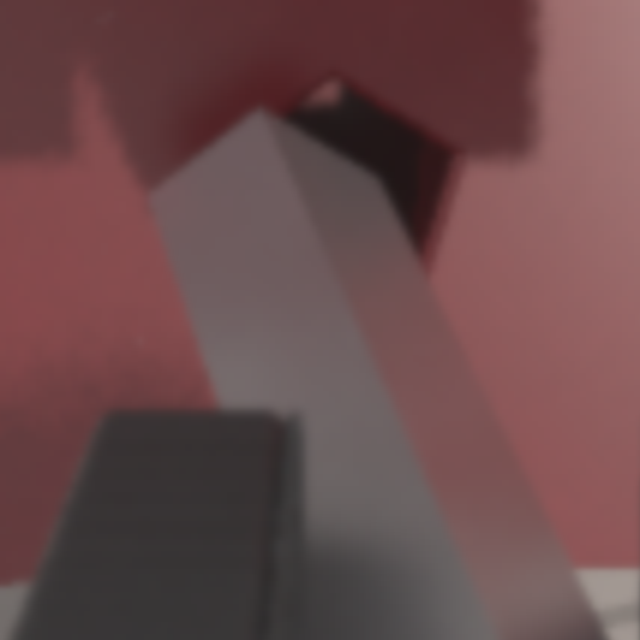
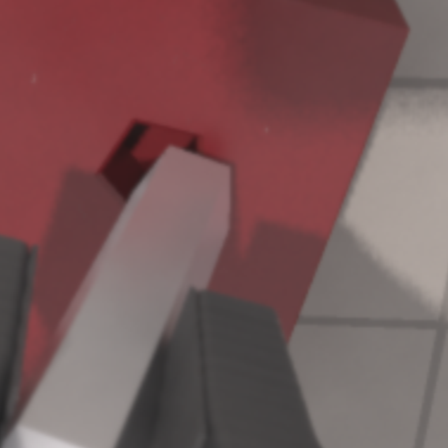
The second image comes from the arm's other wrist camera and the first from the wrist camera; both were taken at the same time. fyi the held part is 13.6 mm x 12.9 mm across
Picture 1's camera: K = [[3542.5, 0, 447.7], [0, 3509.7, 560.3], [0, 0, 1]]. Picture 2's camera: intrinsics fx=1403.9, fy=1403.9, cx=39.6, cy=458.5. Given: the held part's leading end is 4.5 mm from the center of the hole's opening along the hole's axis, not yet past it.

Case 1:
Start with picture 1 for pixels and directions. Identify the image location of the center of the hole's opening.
x=340, y=196
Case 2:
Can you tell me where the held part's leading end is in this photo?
x=263, y=222
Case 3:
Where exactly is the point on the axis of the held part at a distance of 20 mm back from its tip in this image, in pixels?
x=322, y=362
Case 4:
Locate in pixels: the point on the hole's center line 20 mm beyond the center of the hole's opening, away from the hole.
x=330, y=334
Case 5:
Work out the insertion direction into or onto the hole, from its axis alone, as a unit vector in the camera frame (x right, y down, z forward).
[0.00, -0.47, 0.88]
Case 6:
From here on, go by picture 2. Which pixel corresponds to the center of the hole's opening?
x=154, y=172
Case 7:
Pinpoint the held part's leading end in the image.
x=186, y=196
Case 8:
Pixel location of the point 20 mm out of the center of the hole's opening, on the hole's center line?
x=155, y=237
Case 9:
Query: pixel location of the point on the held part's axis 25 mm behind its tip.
x=150, y=271
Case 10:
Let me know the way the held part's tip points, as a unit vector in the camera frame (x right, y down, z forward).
[0.25, -0.51, 0.82]
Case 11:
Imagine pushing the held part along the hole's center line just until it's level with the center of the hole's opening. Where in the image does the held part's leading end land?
x=185, y=182
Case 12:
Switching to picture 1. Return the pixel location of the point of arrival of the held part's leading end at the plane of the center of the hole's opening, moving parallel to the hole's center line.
x=267, y=193
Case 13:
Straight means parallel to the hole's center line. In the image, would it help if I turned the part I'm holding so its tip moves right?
Yes
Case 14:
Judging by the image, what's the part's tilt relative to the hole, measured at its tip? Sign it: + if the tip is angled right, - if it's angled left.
-12°
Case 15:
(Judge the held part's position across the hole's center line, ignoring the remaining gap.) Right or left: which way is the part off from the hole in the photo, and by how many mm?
Left, 4.4 mm
